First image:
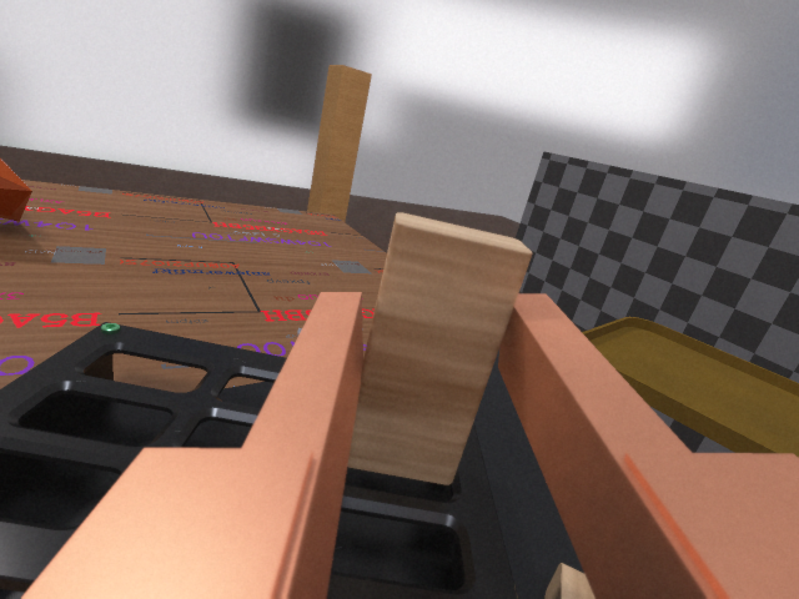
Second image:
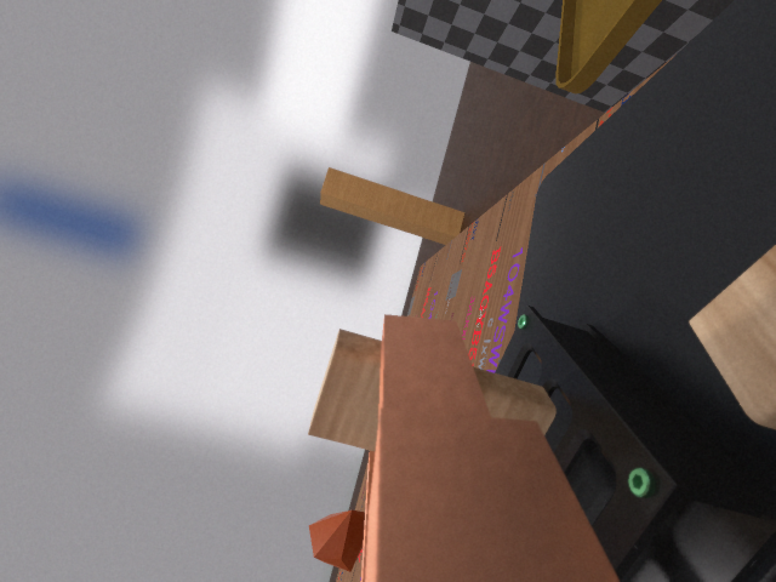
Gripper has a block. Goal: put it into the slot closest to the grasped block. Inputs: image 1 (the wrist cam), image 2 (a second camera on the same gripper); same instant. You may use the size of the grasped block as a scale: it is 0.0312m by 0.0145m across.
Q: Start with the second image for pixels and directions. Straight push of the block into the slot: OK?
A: Yes. It's lined up and straight, so slide it straight in.
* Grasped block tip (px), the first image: (398, 457)
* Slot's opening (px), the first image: (395, 465)
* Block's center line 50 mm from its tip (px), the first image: (443, 298)
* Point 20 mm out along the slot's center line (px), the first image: (412, 408)
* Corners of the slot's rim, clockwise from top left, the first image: (341, 435), (449, 455), (456, 499), (333, 477)
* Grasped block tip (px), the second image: (527, 436)
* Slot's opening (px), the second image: (536, 438)
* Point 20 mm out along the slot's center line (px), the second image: (477, 423)
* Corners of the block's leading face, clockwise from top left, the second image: (540, 383), (558, 411), (514, 490), (502, 457)
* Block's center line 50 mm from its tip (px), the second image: (377, 395)
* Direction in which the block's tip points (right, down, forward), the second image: [0.95, 0.29, 0.12]
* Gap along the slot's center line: 3 mm
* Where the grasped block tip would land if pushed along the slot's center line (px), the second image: (535, 438)
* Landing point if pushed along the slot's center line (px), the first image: (395, 465)
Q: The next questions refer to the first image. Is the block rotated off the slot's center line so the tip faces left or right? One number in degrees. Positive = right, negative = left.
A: 0
